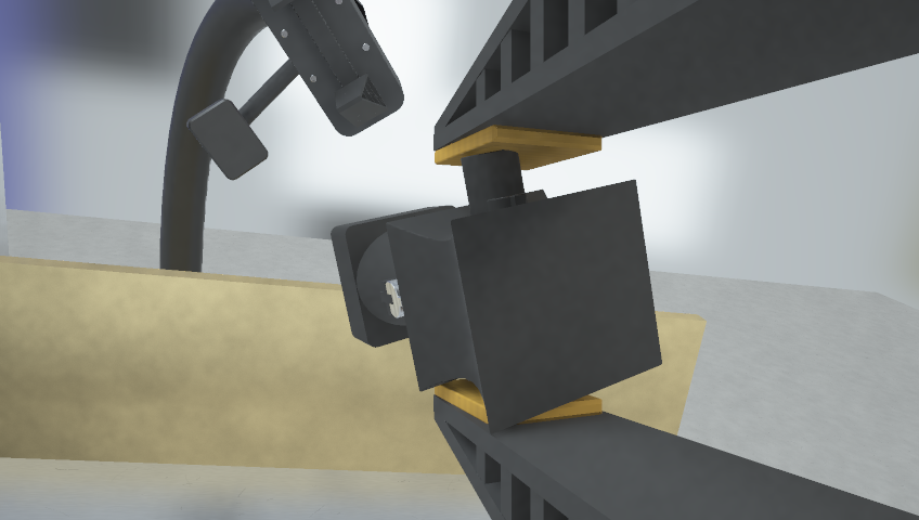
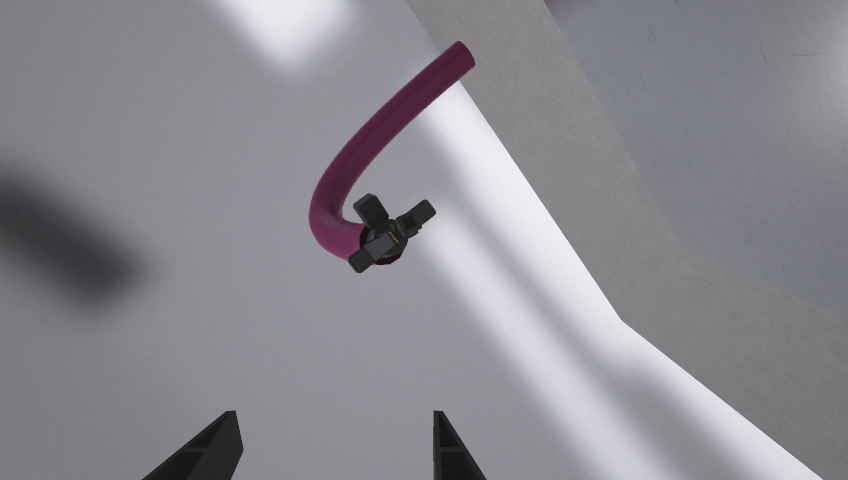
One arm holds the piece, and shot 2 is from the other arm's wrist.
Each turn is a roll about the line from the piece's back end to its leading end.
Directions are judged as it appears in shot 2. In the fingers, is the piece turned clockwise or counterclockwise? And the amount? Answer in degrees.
Clockwise, 13°
